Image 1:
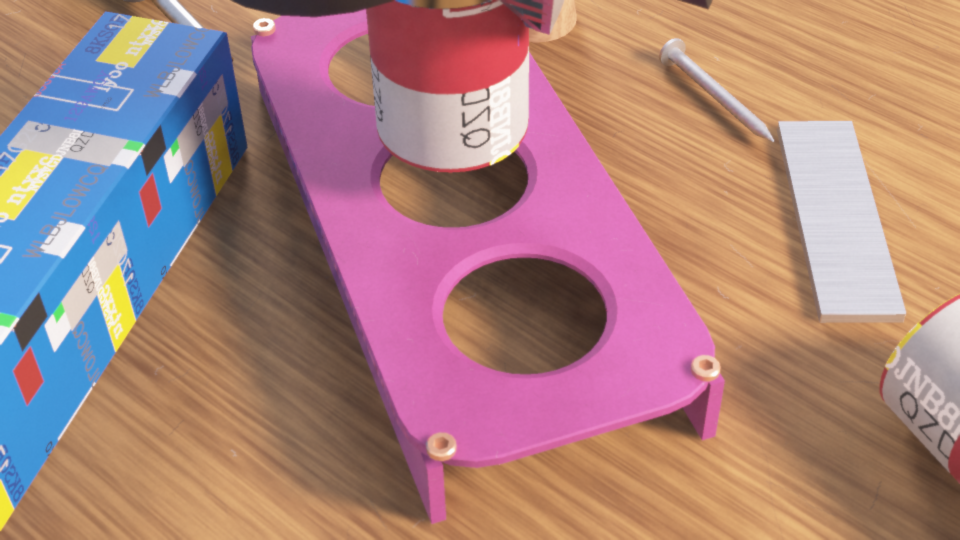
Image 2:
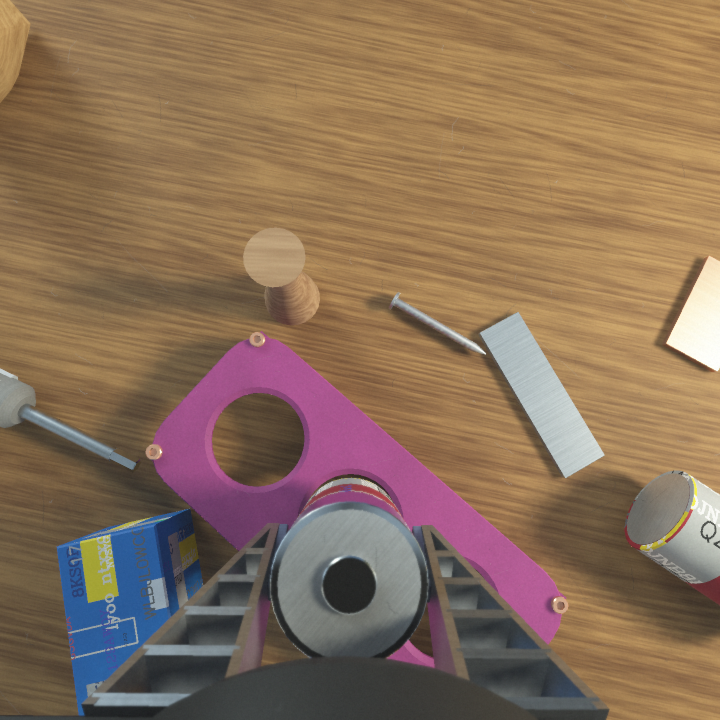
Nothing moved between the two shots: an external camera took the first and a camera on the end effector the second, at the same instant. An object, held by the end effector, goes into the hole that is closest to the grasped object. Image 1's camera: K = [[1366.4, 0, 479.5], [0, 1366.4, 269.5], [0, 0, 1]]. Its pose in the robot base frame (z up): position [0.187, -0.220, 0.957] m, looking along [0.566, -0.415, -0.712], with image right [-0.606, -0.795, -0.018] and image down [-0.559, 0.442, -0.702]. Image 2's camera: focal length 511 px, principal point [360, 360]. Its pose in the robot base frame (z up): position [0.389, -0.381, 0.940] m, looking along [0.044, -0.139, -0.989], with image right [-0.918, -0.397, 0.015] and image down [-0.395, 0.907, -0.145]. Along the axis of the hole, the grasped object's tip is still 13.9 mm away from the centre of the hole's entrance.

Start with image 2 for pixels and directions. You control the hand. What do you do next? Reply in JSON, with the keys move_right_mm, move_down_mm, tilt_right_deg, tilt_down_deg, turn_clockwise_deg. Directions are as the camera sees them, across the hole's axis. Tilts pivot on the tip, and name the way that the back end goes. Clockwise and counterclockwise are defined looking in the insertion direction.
{"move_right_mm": 0.0, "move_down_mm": 0.3, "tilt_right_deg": 0, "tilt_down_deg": 0, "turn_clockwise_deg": 0}
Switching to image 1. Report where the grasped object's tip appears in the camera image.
[452, 123]
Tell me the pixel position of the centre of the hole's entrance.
[453, 172]
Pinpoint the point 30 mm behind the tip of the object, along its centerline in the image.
[447, 8]
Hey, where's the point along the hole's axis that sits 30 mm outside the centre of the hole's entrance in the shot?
[449, 64]
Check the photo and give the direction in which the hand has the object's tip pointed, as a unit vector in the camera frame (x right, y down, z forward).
[0.02, 0.70, 0.71]
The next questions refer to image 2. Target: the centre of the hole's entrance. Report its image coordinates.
[350, 523]
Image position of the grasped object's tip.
[350, 529]
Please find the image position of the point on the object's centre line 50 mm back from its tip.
[349, 569]
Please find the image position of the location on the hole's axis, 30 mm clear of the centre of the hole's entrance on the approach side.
[350, 540]
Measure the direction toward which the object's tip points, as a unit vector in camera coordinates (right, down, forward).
[-0.02, 0.15, 0.99]
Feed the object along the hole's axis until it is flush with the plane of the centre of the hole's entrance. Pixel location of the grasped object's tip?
[350, 522]
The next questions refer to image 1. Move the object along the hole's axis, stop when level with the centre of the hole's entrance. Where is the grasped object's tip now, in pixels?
[454, 171]
